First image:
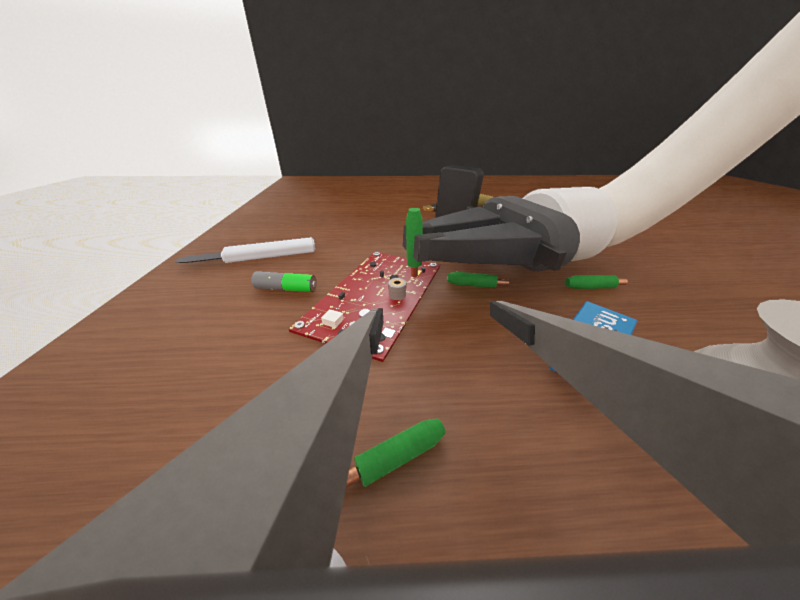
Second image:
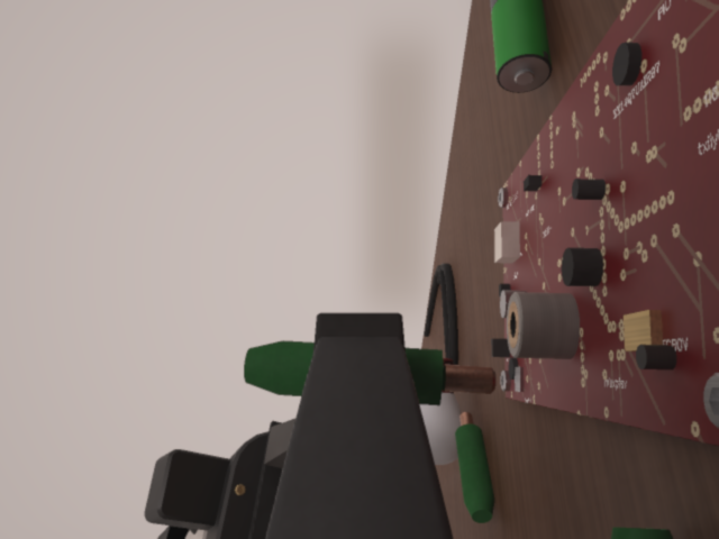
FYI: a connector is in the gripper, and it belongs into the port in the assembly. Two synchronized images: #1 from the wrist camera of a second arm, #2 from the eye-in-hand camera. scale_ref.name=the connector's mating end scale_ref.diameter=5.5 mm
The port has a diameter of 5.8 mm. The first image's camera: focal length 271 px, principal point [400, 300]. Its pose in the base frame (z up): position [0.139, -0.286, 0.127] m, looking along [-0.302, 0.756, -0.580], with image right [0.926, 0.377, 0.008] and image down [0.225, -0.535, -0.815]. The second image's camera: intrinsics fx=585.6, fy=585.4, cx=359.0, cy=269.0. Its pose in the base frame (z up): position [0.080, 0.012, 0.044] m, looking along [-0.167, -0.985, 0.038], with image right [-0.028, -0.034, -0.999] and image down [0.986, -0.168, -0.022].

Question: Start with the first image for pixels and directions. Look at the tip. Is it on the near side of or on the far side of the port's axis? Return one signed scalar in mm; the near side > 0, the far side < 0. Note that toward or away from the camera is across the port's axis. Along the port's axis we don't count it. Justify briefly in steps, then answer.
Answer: The first image: tip at [414, 276], port at [397, 282]
The second image: tip at [494, 380], port at [513, 324]
Let g be the gap along the axis, d the offset away from the first image's camera, and s the offset to the right in the first image
s ≈ 13.4 mm
In the first image it looks 4.9 mm out along the axis: 0.85 g + 0.53 d - 0.02 s = 4.9
In the second image it looks 3.7 mm out along the axis: 0.98 g - 0.2 d - 0.09 s = 3.7
Solving: g = 5.3 mm, d = 1.3 mm
Final answer: -1.3

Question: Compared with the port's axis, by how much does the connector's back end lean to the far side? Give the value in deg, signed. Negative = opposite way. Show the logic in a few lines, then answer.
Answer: If it were straight, the connector would be seen about 60° from end-on
It's seen about 58° from end-on
Its back end leans 60 - 58 = 2° to the near side, so its tip points to the far side
Final answer: -2

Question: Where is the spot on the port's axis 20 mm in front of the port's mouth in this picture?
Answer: [397, 259]

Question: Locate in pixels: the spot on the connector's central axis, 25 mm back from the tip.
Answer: [414, 246]

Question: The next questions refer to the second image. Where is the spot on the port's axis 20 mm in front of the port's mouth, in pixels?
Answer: [421, 322]

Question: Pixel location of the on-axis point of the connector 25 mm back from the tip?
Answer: [373, 373]

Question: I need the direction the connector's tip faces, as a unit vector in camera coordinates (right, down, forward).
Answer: [1.00, 0.05, -0.08]

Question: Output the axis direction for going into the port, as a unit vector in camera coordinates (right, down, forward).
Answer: [1.00, 0.02, -0.04]

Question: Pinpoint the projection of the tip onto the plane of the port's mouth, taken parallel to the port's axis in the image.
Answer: [520, 381]

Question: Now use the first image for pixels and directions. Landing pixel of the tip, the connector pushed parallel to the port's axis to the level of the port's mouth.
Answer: [414, 281]
